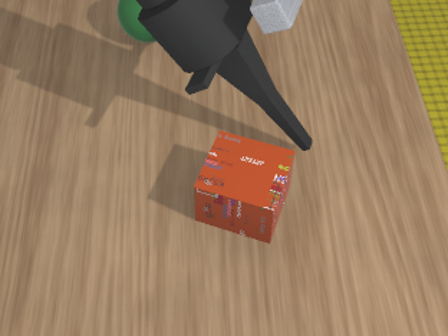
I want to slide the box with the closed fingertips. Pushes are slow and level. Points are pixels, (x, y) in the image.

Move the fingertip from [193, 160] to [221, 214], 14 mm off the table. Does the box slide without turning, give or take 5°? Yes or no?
No
